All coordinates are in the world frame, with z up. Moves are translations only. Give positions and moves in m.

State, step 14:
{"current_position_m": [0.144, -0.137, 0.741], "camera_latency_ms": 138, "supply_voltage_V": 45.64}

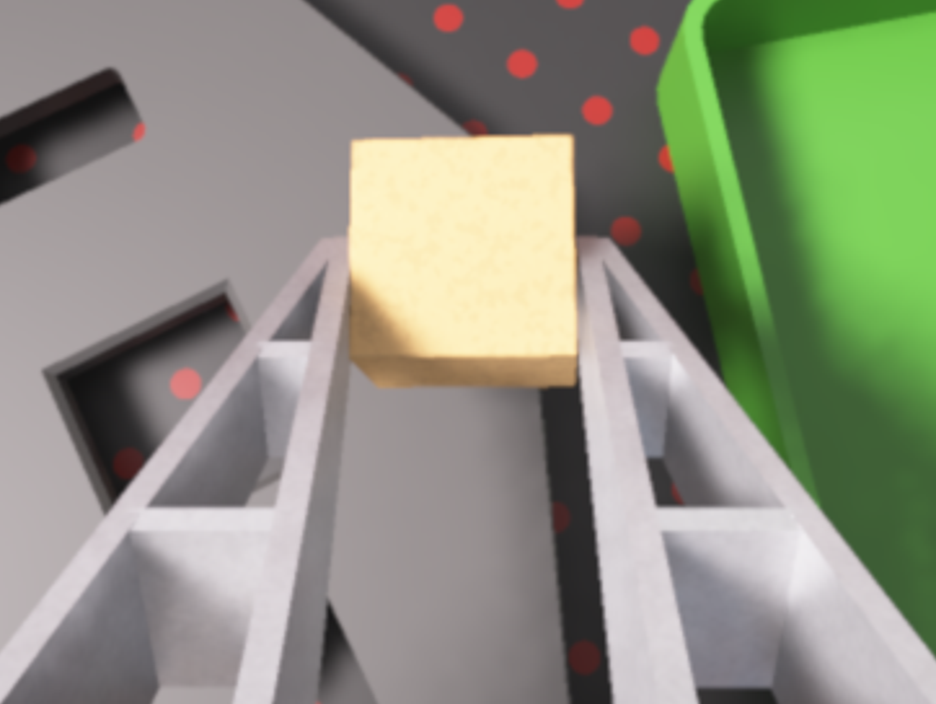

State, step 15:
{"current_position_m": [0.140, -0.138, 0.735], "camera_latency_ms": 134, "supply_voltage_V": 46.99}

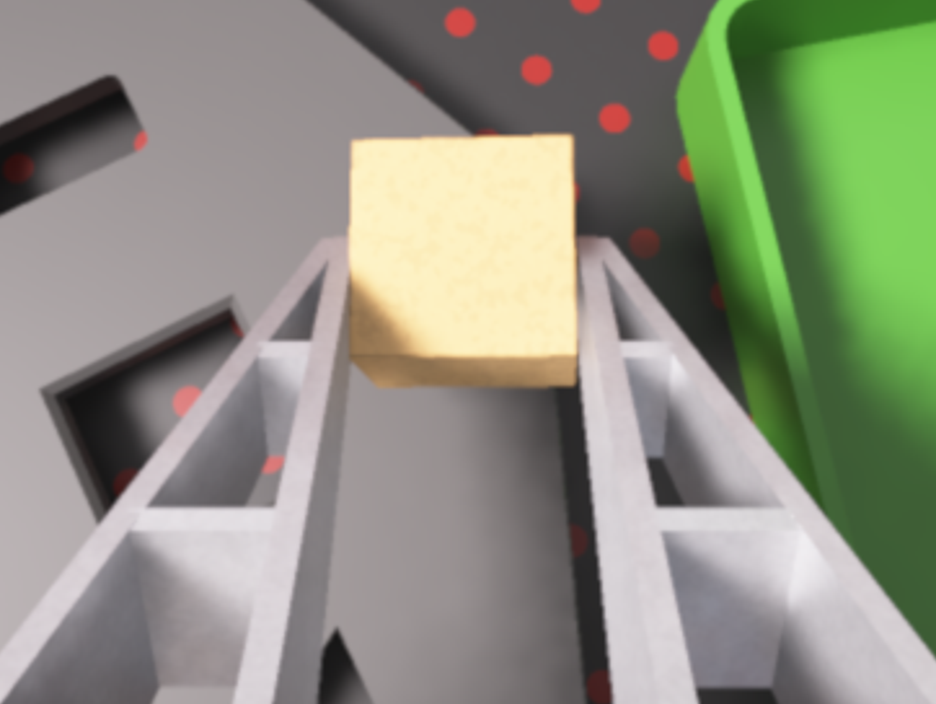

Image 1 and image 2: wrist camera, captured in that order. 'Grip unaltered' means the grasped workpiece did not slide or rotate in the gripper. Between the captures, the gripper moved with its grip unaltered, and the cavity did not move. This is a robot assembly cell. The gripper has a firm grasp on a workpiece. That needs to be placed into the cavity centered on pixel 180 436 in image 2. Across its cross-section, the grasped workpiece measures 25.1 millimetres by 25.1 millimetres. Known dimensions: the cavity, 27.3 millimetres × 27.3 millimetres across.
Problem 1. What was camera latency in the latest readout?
134 ms
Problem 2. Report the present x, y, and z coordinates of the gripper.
[0.140, -0.138, 0.735]
